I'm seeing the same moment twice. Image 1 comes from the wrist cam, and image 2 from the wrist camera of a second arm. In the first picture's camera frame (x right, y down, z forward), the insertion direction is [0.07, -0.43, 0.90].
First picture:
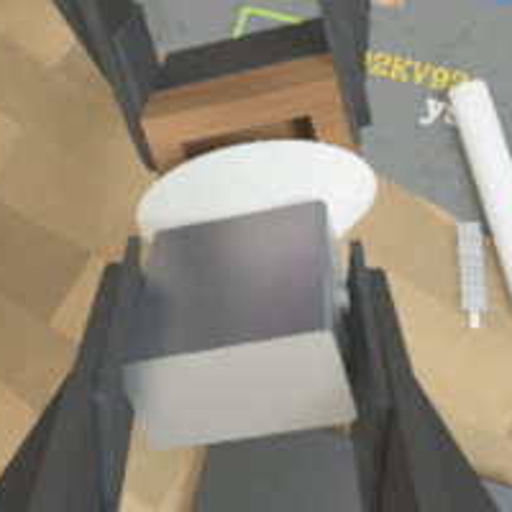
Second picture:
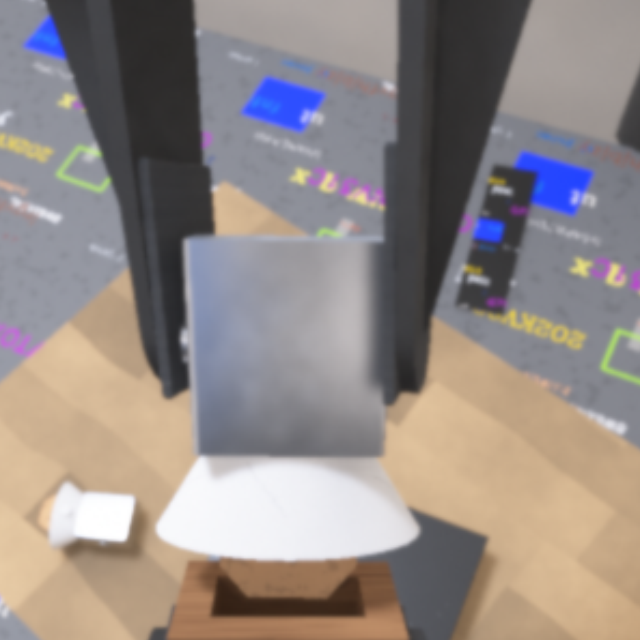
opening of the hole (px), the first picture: [253, 159]
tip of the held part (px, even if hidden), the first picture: [257, 170]
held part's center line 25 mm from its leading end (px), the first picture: [249, 255]
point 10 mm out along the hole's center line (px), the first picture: [250, 189]
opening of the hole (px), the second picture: [288, 595]
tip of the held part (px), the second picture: [287, 588]
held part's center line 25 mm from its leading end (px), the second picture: [288, 439]
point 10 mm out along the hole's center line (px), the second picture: [288, 538]
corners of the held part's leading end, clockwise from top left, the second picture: [250, 579], [325, 579], [327, 597], [248, 597]
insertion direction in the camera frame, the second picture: [-0.01, 0.92, 0.39]
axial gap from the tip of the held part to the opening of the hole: 0.2 mm
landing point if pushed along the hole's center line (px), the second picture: [287, 589]
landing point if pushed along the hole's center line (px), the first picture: [257, 170]
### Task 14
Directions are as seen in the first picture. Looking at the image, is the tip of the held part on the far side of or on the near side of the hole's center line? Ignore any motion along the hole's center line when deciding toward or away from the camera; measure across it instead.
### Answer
far side
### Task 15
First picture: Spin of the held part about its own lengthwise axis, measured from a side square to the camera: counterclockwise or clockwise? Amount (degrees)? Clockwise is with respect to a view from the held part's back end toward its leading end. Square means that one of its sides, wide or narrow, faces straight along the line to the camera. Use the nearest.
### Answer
20 deg counterclockwise
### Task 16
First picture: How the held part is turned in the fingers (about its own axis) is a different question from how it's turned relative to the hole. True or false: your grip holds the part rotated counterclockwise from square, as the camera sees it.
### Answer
True
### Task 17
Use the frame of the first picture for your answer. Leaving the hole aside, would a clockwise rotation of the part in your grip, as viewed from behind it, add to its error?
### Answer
No
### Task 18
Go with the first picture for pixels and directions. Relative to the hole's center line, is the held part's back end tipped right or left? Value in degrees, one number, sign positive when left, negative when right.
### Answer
0
